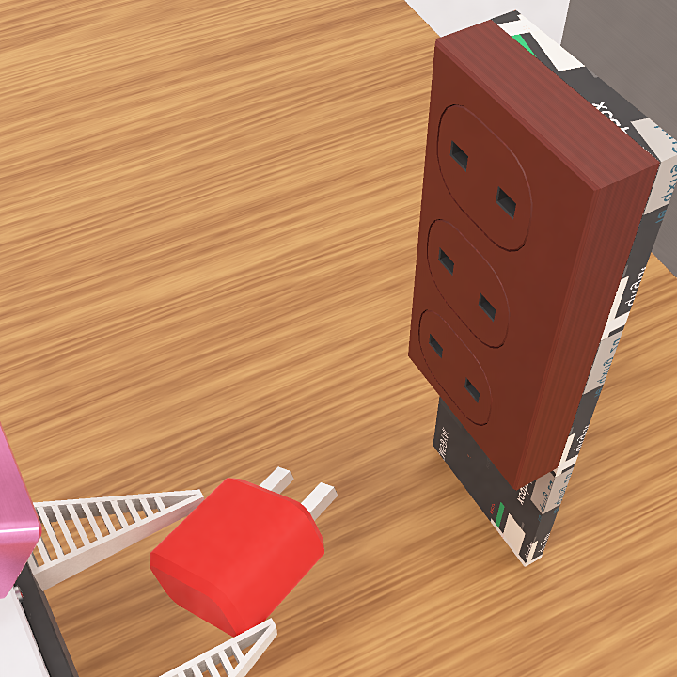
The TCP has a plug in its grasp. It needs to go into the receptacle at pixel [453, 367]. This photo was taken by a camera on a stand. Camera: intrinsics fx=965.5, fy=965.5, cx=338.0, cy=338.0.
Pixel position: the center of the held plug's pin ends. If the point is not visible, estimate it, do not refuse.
(308, 479)
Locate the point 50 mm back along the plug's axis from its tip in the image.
(207, 585)
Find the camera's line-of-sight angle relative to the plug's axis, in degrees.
67°
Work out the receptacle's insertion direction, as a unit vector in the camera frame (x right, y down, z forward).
[0.86, -0.39, 0.31]
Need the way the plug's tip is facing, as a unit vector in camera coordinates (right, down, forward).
[0.63, -0.60, 0.50]
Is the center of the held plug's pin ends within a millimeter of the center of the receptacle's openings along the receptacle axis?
No
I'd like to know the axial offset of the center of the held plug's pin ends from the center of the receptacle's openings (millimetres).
58.4 mm
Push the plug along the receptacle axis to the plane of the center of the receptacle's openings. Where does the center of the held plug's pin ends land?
(448, 409)
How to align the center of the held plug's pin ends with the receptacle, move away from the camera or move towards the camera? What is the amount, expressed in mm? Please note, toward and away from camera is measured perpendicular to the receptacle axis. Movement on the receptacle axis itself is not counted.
Towards, 20.9 mm
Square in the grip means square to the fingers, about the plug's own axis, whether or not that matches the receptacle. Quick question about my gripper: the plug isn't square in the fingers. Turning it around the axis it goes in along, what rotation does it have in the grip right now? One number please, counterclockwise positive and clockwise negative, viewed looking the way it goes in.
27°
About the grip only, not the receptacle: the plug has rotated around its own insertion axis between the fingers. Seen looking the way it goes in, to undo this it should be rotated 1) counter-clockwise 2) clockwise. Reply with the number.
2
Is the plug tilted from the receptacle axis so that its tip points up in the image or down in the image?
Up
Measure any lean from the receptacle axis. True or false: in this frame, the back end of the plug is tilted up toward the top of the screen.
False
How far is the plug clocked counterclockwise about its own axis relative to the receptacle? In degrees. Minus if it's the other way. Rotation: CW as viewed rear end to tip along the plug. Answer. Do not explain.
27
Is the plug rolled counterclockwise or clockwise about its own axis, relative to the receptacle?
Counterclockwise
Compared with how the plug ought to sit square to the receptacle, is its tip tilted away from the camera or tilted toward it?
Away from the camera
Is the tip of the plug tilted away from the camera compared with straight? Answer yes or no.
yes
